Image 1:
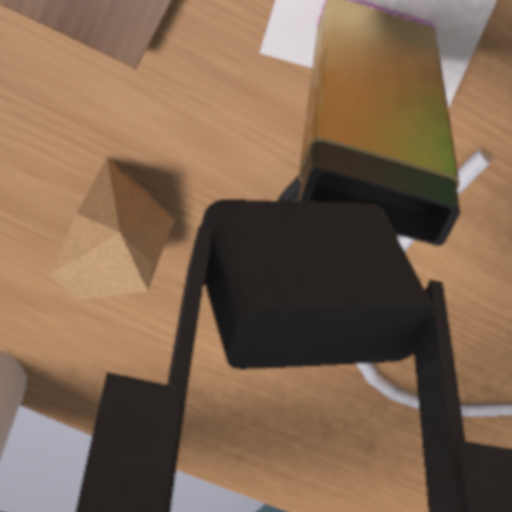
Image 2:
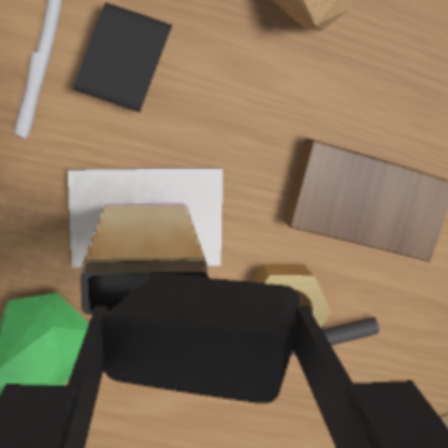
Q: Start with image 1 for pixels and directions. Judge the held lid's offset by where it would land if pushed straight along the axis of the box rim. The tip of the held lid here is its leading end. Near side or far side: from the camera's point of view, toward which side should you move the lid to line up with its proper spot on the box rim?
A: Far side
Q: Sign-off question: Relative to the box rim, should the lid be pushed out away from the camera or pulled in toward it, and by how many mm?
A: Out away from the camera, 5 mm
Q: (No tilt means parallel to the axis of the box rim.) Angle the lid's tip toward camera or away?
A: away
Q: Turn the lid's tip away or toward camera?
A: away
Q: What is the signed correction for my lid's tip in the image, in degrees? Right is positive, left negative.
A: 20°
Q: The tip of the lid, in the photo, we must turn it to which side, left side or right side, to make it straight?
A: right
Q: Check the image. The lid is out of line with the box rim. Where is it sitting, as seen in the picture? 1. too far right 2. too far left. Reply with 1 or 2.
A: 2
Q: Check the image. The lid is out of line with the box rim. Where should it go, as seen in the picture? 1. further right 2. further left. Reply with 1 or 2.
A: 1
